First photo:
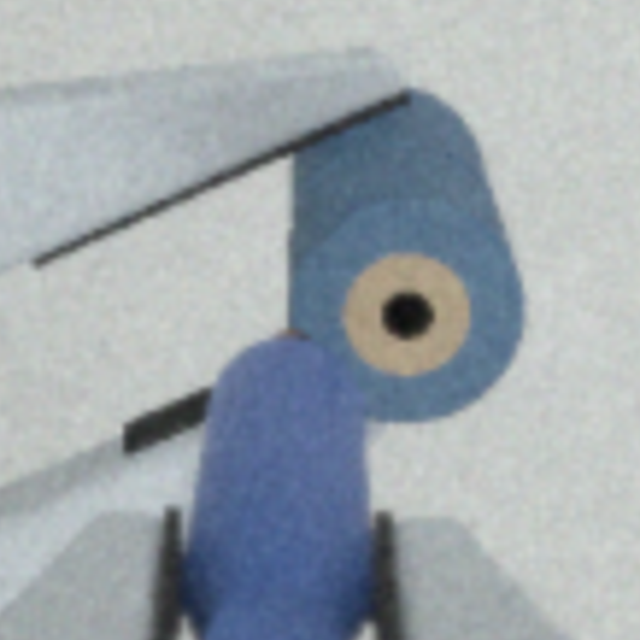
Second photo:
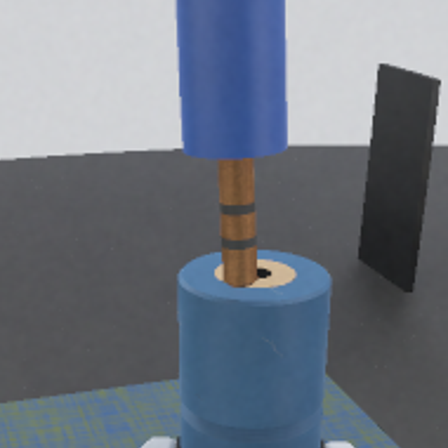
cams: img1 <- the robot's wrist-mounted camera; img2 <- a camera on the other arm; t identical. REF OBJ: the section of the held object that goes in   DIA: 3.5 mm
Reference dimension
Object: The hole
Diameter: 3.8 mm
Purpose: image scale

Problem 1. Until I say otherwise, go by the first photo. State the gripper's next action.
Tilt the held object's back end 4° farther from the camera, pivoting on its leading end. Move the held object 8.5 mm right and 1.4 mm closer to the camera. Then push it straight in.
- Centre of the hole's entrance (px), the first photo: (407, 315)
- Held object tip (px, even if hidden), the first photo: (290, 351)
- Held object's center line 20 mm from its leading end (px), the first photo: (285, 442)
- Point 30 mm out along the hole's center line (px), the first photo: (432, 481)
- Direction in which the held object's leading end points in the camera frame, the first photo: [-0.06, -0.29, 0.95]
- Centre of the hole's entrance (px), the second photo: (255, 273)
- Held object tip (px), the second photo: (240, 283)
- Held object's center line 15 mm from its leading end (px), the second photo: (234, 137)
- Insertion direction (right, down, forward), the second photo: [-0.04, 0.89, 0.46]
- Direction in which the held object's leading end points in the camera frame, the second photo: [0.02, 0.89, 0.45]
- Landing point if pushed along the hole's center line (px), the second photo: (240, 301)
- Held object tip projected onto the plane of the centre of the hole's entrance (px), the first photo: (290, 341)
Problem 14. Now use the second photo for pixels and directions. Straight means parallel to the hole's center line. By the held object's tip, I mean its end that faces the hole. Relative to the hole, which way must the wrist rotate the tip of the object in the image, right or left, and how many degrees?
Left, 4 degrees
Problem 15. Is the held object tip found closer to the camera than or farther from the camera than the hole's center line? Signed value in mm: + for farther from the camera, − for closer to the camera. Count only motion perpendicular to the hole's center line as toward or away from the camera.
-8.5
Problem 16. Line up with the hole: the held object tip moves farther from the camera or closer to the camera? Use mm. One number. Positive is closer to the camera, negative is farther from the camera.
-8.5
